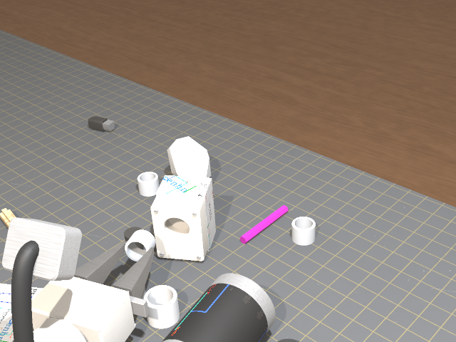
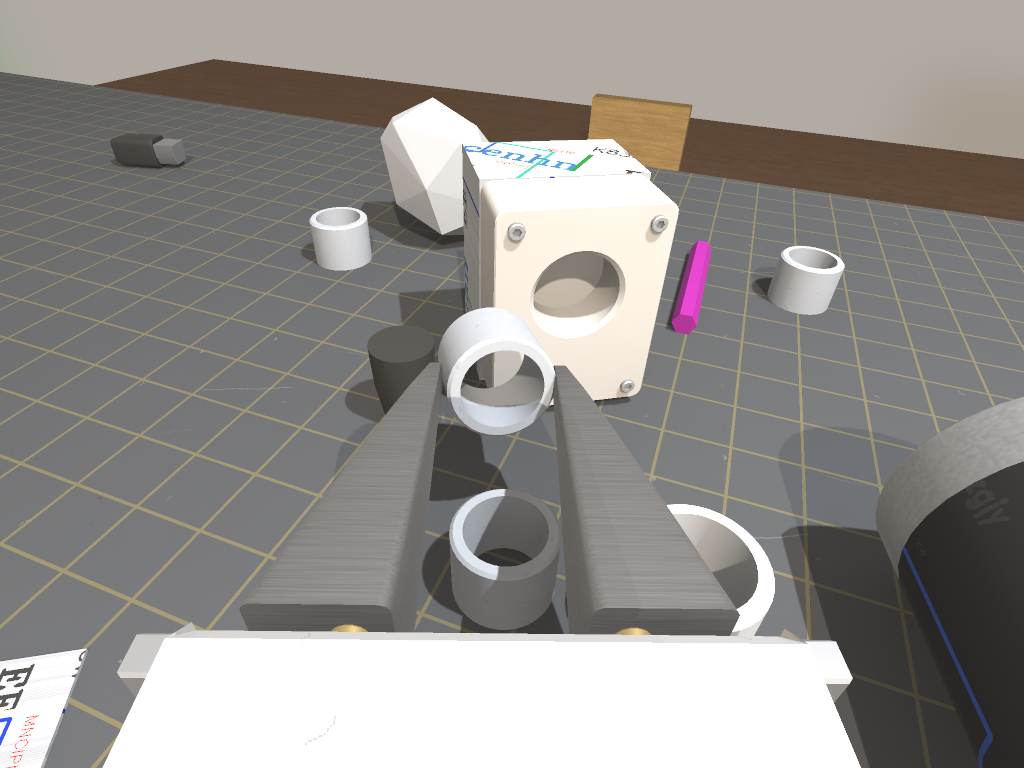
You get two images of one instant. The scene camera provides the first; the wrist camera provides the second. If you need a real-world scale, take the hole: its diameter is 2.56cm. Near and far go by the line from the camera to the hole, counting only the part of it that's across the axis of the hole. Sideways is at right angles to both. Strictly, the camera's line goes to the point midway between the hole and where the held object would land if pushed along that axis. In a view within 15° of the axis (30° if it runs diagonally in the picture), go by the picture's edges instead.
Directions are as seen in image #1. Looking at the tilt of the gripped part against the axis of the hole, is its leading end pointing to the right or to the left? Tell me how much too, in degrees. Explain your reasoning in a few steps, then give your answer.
Leading end at (143, 241)
10 mm back along its center line: (140, 245)
If it were straight, that would be at (140, 247)
The difference has a component of 0.9 px to the left
At about 1.03 px/mm, that's 0.9 / 1.03 = 0.9 mm
Its tail end leans asin(0.9 / 10) = 5° that way, so its leading end points to the right
Answer: right, 5 degrees
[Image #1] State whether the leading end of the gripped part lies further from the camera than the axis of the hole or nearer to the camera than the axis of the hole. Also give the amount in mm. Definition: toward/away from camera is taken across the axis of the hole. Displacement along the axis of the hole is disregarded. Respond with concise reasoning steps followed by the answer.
Image #1: leading end at (143, 241), hole at (176, 229)
Image #2: leading end at (487, 354), hole at (578, 296)
Let g be the gap along the axis, d the offset away from image #1's camera, and s the offset to the right in image #1
s ≈ -24.9 mm
In image #1 it looks 23.5 mm out along the axis: 0.66 g + 0.75 d + 0.02 s = 23.5
In image #2 it looks -27.0 mm across the axis (right is positive): -0.84 d + 0.55 s = -27.0
Solving: g = 18.4 mm, d = 15.8 mm
Answer: further, 15.8 mm
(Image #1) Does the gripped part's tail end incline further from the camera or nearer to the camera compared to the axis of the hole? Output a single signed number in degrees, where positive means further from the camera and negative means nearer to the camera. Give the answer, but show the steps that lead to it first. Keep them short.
Leading end at (143, 241)
10 mm back along its center line: (140, 245)
If it were straight, that would be at (140, 247)
The difference has a component of 1.4 px nearer to the camera
At about 0.75 px/mm, that's 1.4 / 0.75 = 1.9 mm
Its tail end leans asin(1.9 / 10) = 11° that way, so its leading end points further from the camera
Answer: -11
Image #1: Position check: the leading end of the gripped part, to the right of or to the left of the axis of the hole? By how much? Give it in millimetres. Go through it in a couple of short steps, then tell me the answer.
Leading end at (143, 241), hole at (176, 229)
Gap along the axis ≈ 18.3 mm
Pushed straight in, it lands at (148, 229)
Its miss has a component of 24.8 px to the left
Scale that way ≈ 0.99 px/mm
Offset = 24.8 / 0.99 = 25.1 mm
Answer: left, 25.1 mm
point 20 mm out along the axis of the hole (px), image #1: (171, 241)
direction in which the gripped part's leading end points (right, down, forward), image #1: [0.19, -0.35, 0.92]
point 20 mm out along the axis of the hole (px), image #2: (601, 335)
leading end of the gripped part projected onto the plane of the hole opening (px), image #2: (476, 317)
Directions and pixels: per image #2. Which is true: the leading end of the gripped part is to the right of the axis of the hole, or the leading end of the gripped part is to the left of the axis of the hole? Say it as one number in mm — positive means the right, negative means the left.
-28.5
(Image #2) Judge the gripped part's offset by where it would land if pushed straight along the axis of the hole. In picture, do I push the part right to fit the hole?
Yes
